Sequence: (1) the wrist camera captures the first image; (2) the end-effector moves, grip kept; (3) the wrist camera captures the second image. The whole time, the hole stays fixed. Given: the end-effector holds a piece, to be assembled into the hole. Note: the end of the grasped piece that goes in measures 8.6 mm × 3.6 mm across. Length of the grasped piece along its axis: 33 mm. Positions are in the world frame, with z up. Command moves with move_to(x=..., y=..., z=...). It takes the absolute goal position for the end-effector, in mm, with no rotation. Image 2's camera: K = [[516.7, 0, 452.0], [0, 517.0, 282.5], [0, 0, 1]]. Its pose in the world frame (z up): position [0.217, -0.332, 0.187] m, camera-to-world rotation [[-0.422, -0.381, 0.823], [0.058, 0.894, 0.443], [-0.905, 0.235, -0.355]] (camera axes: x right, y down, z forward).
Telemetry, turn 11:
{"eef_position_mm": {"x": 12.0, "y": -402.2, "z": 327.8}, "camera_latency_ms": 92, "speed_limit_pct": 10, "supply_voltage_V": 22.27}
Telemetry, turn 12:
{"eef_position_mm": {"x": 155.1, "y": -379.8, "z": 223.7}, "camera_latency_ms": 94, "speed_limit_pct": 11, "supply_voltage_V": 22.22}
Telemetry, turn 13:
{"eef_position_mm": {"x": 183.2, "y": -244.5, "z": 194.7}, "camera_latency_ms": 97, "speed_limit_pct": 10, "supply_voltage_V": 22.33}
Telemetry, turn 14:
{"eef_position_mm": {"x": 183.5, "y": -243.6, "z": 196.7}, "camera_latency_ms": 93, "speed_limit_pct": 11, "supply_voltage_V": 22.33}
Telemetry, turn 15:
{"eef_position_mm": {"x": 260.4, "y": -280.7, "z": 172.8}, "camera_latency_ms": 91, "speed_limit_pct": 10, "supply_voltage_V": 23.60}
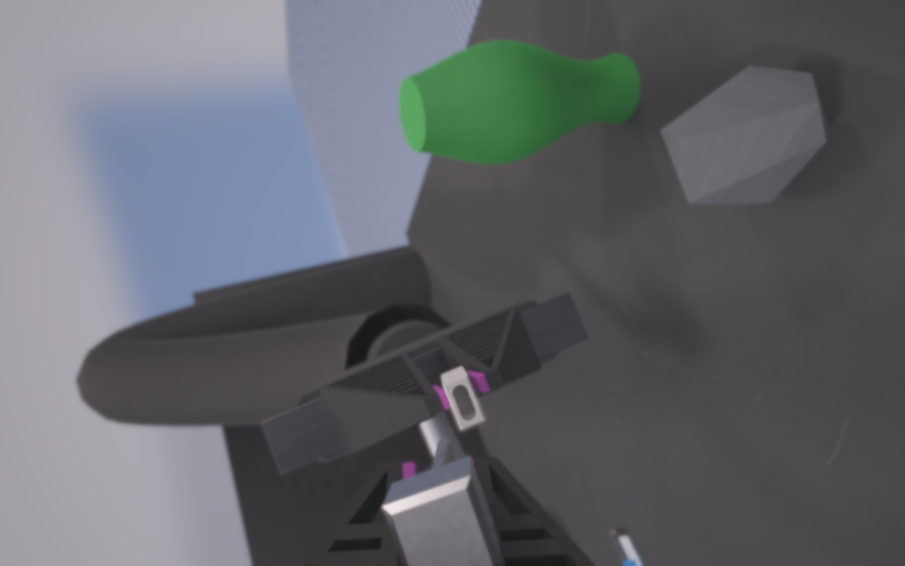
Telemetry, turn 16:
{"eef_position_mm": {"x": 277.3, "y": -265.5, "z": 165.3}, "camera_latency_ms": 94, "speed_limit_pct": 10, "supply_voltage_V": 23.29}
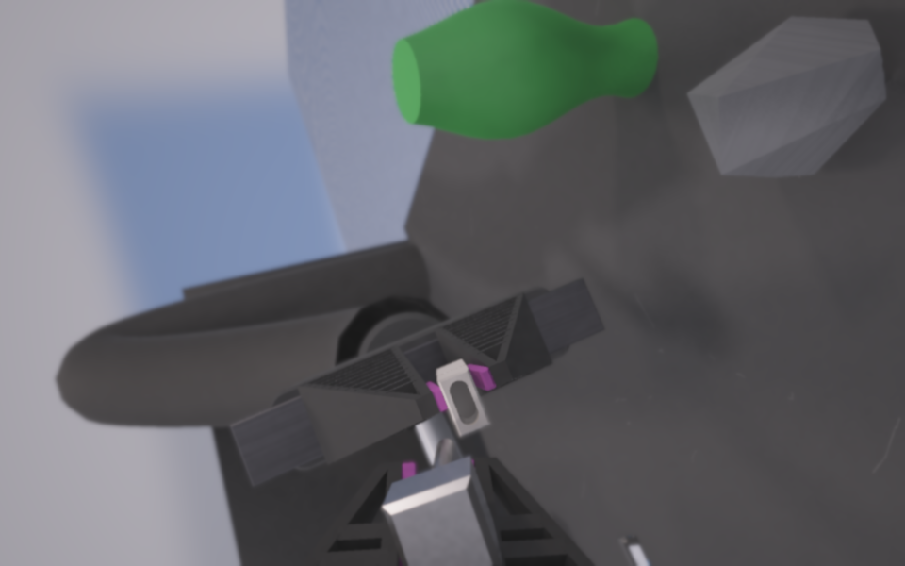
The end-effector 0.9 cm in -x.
move_to(x=268.3, y=-265.5, z=165.3)
